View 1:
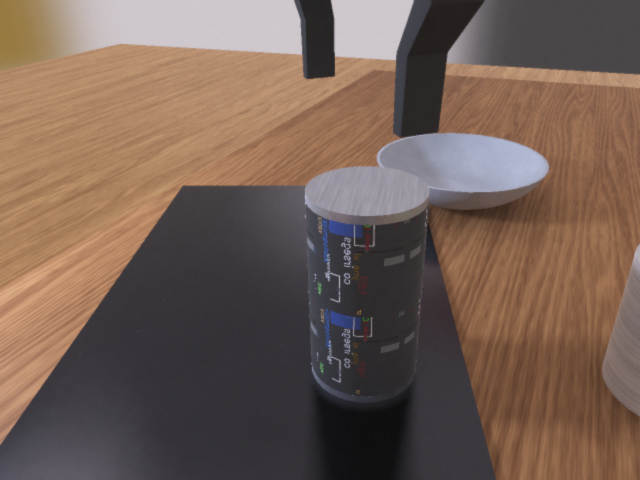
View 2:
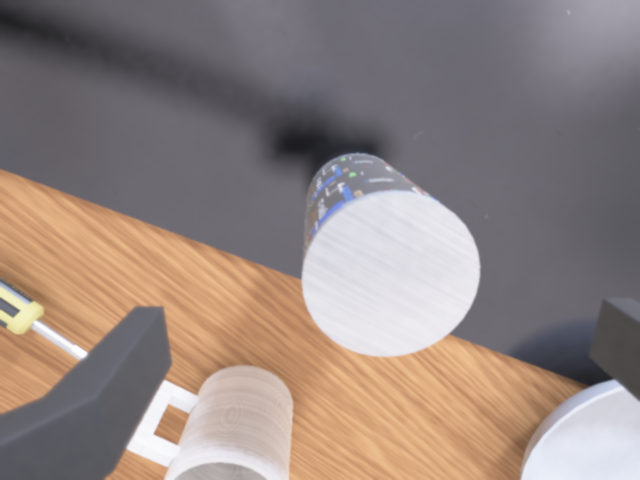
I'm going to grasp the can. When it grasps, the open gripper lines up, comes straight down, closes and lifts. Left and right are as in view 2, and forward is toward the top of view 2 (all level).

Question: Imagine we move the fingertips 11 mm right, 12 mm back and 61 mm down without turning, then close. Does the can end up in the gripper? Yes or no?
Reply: Yes

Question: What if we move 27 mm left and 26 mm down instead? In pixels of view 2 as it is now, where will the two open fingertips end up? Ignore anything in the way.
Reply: (107, 289) and (449, 283)

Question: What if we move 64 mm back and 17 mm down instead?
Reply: (210, 474) and (516, 467)
